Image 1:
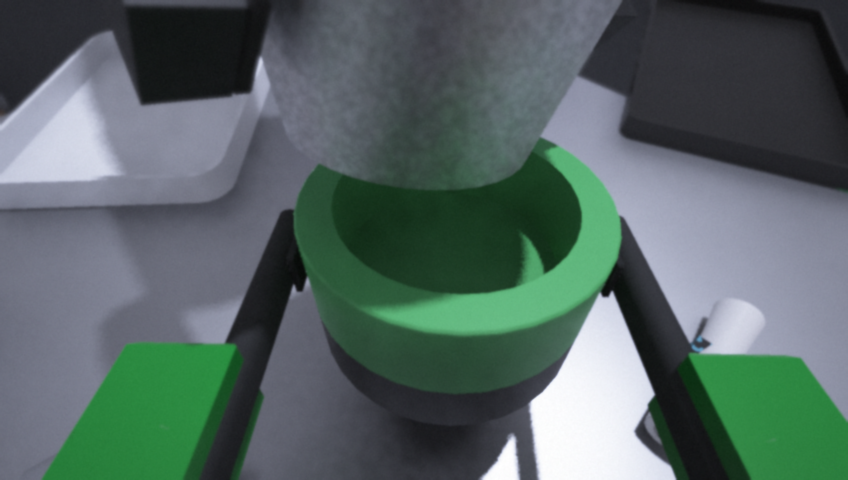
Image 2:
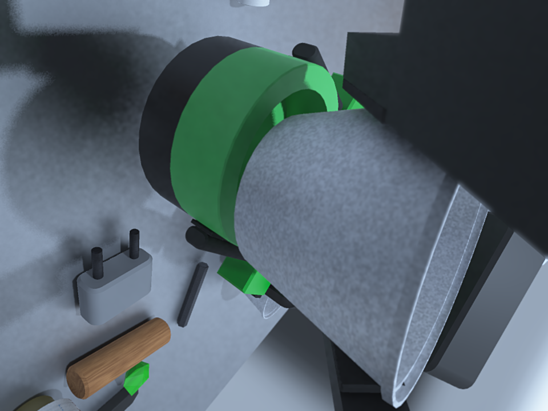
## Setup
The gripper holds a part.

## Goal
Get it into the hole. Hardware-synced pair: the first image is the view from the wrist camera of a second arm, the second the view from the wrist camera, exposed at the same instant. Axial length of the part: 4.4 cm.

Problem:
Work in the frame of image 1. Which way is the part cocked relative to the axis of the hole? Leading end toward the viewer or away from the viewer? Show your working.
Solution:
If it were straight, the part would be seen about 60° from end-on
It's seen about 68° from end-on
Its rear end leans 68 - 60 = 8° away from the viewer, so its leading end points toward the viewer
Final answer: Toward
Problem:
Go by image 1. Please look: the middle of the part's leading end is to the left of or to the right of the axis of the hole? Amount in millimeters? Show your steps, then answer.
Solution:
Leading end at (409, 127), hole at (455, 196)
Gap along the axis ≈ 9.6 mm
Pushed straight in, it lands at (410, 170)
Its miss has a component of 45.6 px to the left
Scale that way ≈ 5.15 px/mm
Offset = 45.6 / 5.15 = 8.9 mm
Final answer: Left, 8.9 mm
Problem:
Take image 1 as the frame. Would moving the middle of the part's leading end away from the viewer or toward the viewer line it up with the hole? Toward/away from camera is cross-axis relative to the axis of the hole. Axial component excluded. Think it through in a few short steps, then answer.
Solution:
Image 1: leading end at (409, 127), hole at (455, 196)
Image 2: leading end at (289, 194), hole at (287, 163)
Let g be the gap along the axis, d the offset away from image 1's camera, and s the offset to the right in image 1
s ≈ -8.8 mm
In image 1 it looks 11.8 mm out along the axis: 0.78 g + 0.63 d + 0.05 s = 11.8
In image 2 it looks 4.4 mm out along the axis: 0.89 g - 0.45 d + 0.08 s = 4.4
Solving: g = 9.6 mm, d = 7.6 mm
Final answer: Toward
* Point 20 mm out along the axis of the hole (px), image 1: (463, 93)
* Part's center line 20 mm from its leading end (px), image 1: (424, 4)
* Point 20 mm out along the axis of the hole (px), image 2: (343, 191)
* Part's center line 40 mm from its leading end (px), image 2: (439, 246)
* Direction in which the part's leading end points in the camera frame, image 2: [-0.78, -0.29, 0.56]
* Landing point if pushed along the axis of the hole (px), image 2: (263, 180)
